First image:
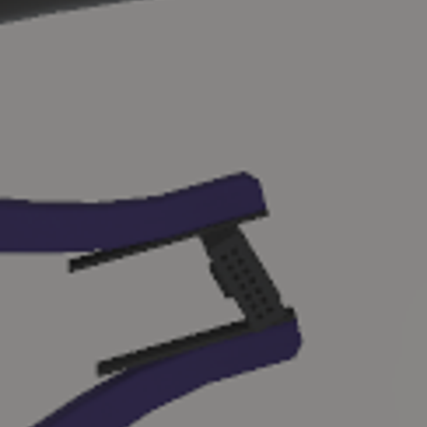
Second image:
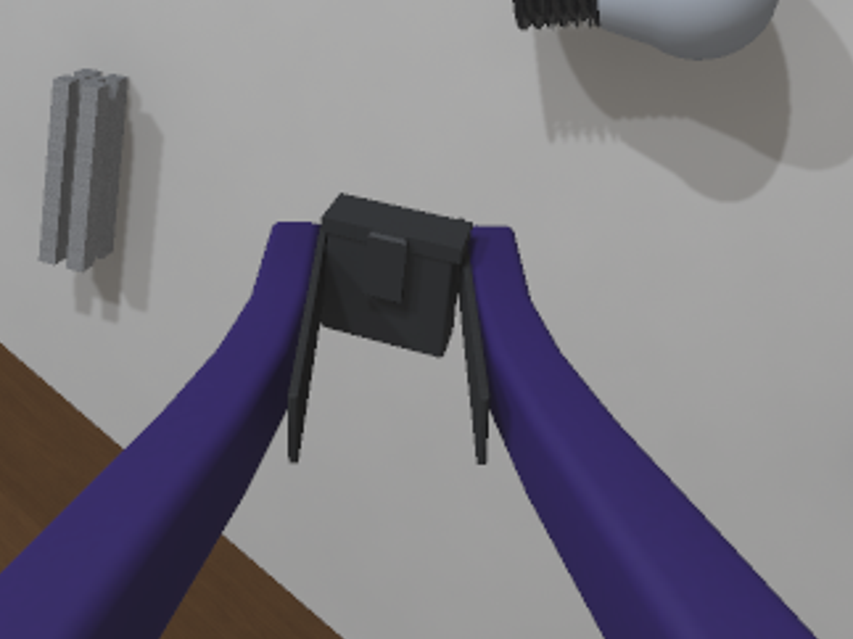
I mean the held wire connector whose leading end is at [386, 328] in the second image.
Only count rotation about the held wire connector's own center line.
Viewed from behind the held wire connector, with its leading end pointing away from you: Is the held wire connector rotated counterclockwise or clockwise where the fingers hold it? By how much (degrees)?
clockwise, 16.0°
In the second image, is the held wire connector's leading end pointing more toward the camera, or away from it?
away
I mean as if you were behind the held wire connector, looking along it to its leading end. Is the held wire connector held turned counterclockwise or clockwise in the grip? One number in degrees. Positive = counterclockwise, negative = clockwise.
-16.0
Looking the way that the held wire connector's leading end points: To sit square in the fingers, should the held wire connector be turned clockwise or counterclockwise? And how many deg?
counterclockwise, 16.0°
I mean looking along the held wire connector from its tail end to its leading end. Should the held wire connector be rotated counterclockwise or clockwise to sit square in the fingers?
counterclockwise
